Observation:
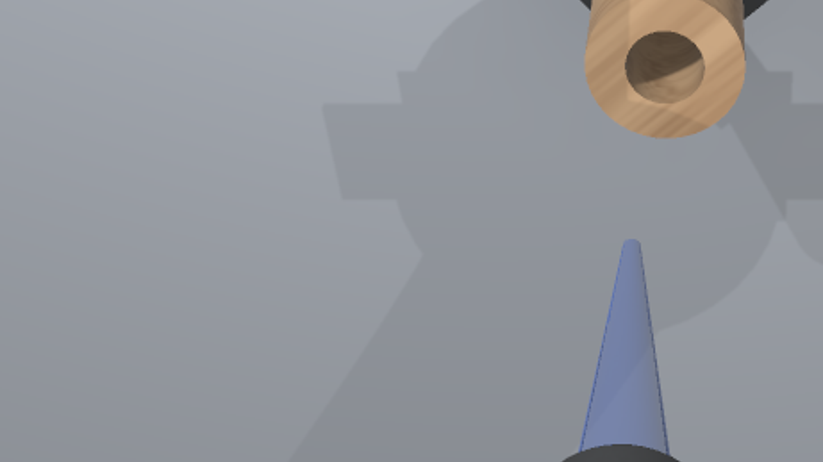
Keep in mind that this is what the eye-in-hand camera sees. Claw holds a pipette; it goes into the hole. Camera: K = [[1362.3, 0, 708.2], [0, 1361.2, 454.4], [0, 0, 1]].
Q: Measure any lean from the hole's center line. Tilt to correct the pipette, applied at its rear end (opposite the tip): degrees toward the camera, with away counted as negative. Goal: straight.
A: 4.4°
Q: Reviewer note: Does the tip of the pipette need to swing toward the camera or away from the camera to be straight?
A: The tip needs to swing 4.4° away from the camera.
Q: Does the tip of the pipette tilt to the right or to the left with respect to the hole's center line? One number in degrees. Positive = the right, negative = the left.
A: -1.1
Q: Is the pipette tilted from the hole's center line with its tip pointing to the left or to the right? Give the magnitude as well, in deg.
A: 1.1° left
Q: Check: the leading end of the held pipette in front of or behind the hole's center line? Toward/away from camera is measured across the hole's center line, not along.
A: behind
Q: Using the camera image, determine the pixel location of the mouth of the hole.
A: [665, 68]
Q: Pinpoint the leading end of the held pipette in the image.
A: [631, 245]
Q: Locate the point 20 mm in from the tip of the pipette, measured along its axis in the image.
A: [628, 350]
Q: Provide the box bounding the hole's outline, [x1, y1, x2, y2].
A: [625, 31, 704, 103]
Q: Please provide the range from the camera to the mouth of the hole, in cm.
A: 22.0 cm
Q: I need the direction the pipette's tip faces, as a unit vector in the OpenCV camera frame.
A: [-0.01, -0.76, 0.66]
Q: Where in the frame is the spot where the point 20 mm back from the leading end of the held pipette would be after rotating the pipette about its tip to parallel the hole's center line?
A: [625, 340]
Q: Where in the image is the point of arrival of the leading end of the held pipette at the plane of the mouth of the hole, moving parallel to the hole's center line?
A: [642, 87]
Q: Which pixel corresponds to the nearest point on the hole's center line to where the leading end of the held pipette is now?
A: [657, 225]
